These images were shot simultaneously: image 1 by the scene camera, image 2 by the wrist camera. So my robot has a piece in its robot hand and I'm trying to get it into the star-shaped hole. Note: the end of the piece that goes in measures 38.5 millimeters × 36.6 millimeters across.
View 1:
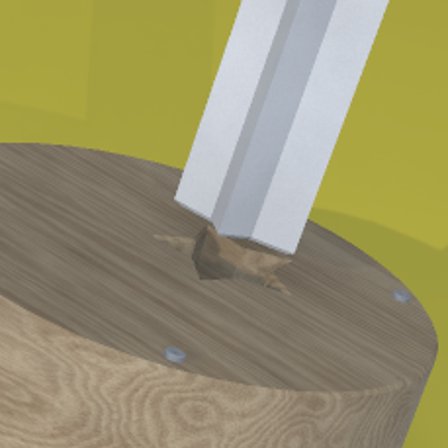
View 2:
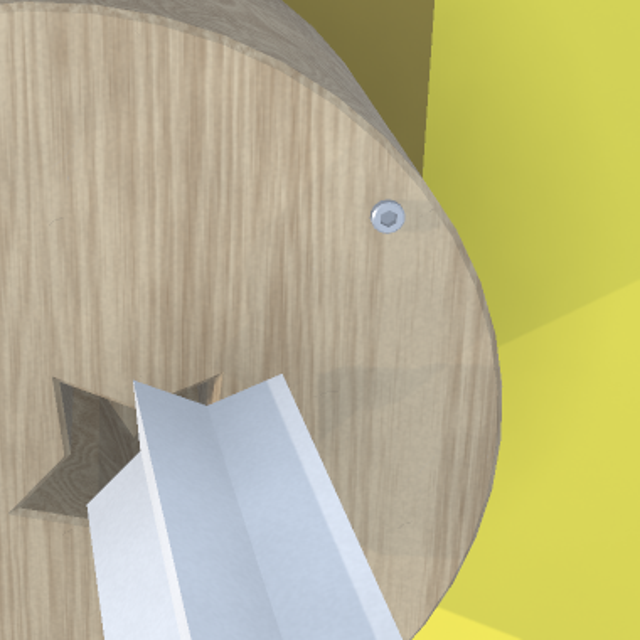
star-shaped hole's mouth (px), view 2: (138, 474)
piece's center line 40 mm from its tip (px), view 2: (252, 626)
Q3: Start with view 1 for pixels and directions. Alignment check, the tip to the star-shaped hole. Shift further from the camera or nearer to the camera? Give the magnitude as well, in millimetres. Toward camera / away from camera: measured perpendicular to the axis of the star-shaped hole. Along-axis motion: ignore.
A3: nearer, 12.1 mm
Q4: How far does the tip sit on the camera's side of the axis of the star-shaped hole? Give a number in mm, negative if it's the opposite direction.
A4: -12.1
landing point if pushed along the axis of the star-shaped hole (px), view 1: (233, 245)
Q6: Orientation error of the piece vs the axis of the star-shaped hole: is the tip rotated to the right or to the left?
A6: left
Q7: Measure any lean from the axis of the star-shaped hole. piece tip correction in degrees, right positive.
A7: 2.3
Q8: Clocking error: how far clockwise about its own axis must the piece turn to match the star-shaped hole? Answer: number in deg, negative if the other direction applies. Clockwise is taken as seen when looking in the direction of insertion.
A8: -1.4
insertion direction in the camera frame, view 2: [0.00, -0.35, 0.94]
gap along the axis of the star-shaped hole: 5.8 mm
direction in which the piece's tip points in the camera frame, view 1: [-0.36, 0.85, 0.39]
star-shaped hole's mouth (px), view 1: (228, 258)
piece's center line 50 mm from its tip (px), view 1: (298, 62)
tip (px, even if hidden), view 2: (203, 462)
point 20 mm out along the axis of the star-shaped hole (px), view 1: (248, 194)
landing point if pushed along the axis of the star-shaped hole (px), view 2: (201, 442)
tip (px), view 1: (239, 227)
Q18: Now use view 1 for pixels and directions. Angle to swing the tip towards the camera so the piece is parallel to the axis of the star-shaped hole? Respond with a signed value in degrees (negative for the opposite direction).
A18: -4.4
